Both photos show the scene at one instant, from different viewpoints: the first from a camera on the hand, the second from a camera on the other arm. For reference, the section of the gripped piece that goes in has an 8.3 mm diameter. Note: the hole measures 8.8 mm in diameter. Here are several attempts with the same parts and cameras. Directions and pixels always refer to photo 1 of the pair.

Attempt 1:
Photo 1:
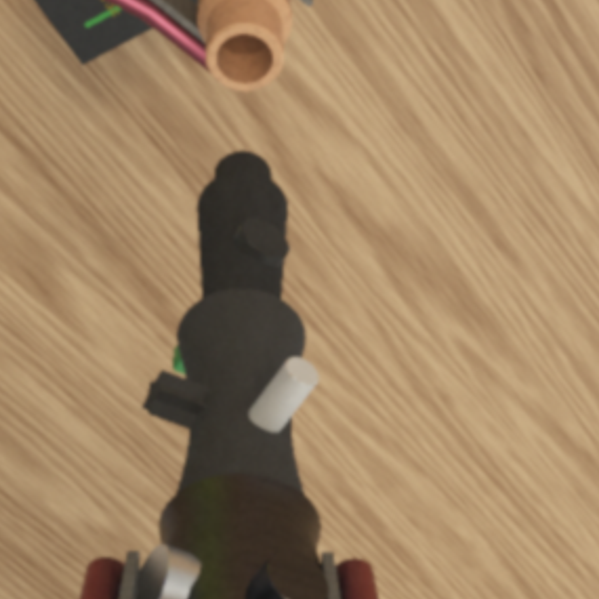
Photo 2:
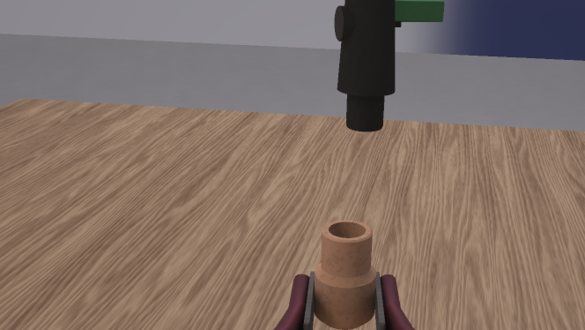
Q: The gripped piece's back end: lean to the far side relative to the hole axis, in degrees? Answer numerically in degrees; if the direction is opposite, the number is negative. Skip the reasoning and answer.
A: 0

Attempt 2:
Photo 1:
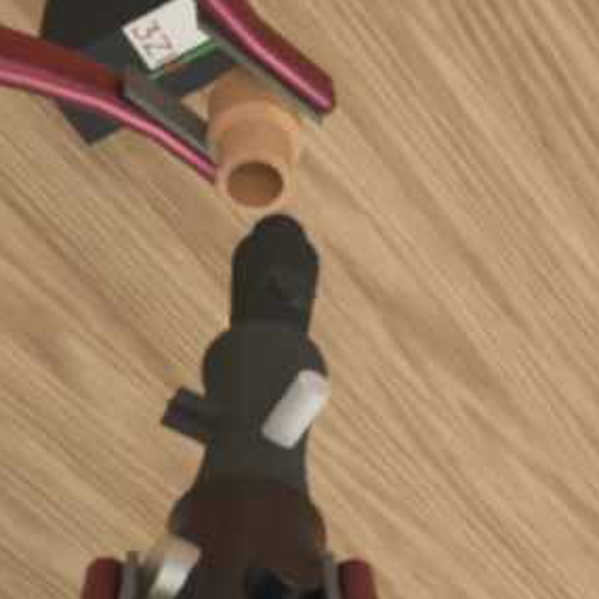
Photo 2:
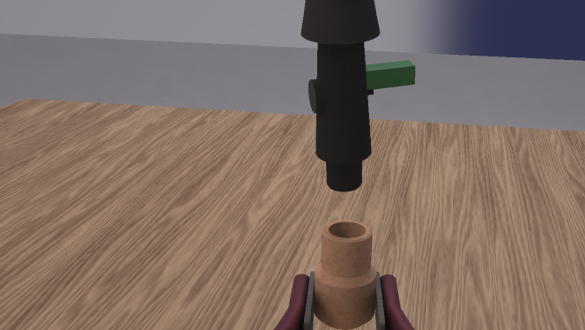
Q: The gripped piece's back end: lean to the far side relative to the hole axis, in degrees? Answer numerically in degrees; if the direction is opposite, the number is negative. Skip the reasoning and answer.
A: -8

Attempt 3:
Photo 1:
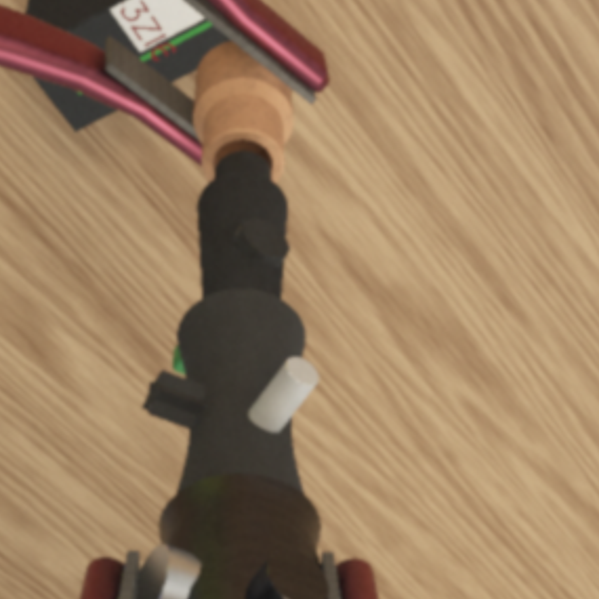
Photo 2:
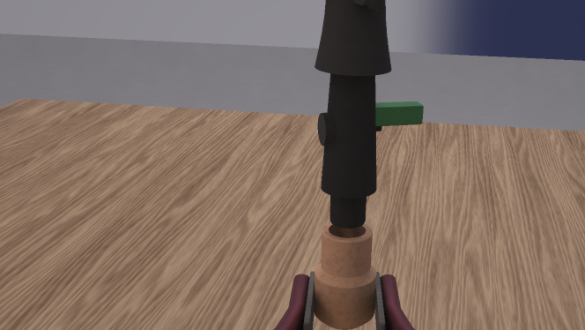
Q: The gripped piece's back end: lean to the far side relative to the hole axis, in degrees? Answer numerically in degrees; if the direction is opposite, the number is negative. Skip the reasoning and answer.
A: 0

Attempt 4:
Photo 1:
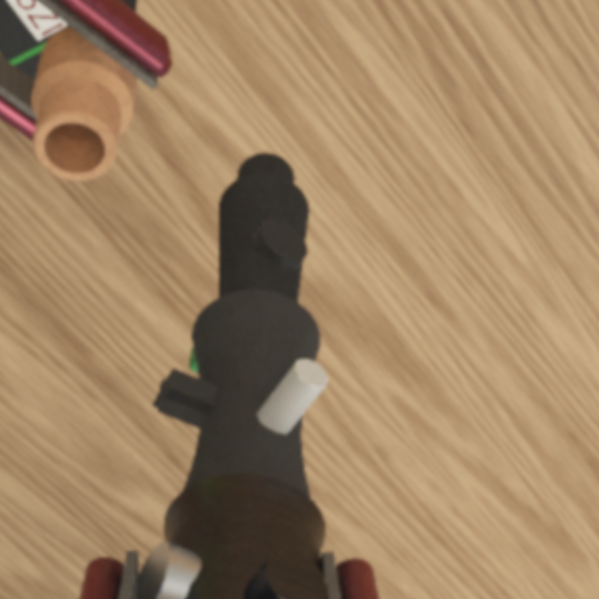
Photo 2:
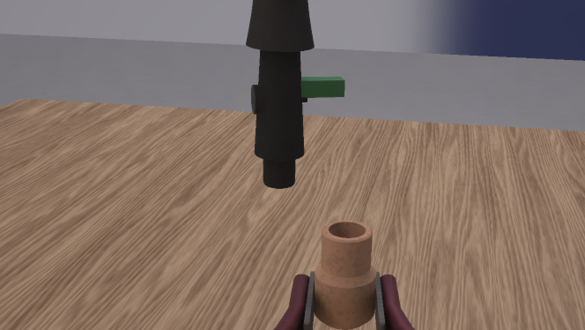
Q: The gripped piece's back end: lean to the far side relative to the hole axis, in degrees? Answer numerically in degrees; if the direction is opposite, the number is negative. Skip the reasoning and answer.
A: 0

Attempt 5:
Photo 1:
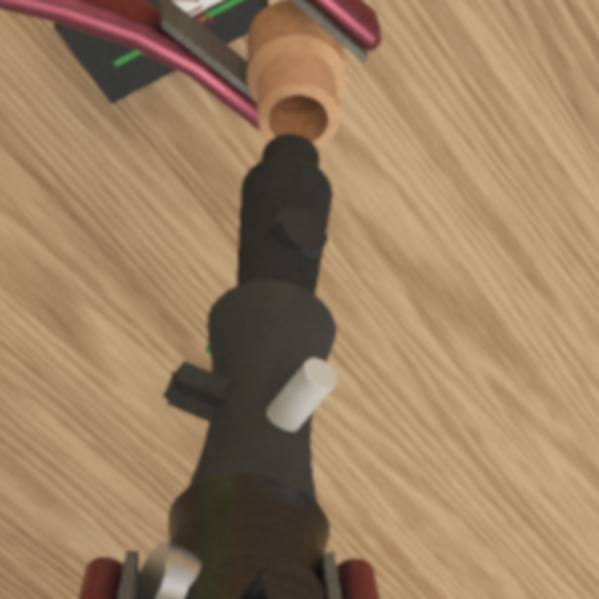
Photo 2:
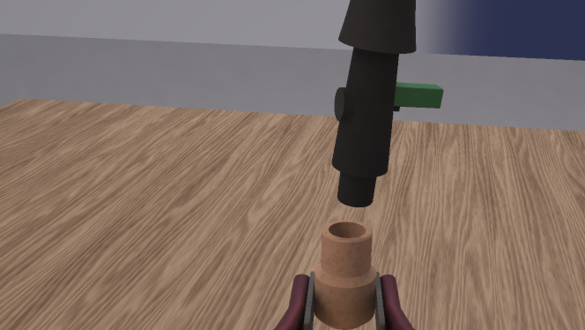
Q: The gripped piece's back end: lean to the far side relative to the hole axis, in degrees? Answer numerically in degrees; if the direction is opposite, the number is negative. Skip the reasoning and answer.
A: 2
